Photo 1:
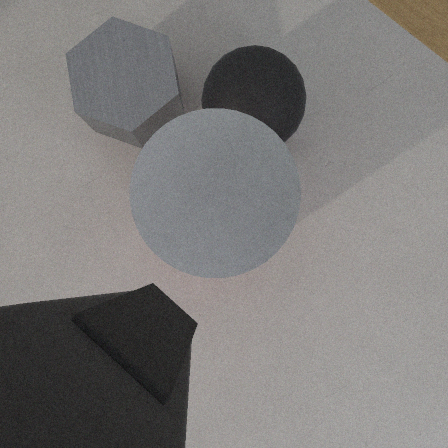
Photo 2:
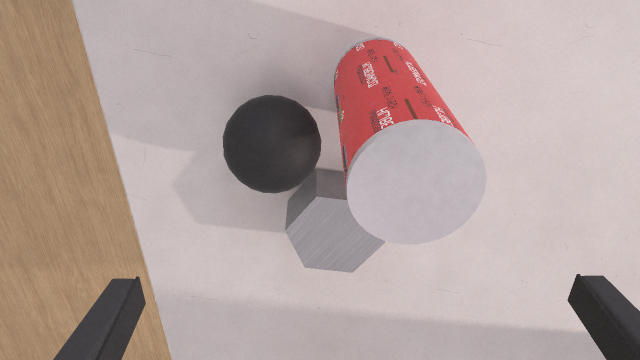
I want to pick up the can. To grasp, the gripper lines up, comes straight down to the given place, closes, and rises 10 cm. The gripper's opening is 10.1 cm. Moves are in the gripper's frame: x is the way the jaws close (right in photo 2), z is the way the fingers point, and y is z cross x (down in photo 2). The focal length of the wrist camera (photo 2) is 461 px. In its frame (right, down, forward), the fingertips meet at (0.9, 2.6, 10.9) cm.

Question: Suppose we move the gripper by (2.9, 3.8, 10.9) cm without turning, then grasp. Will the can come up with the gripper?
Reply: No
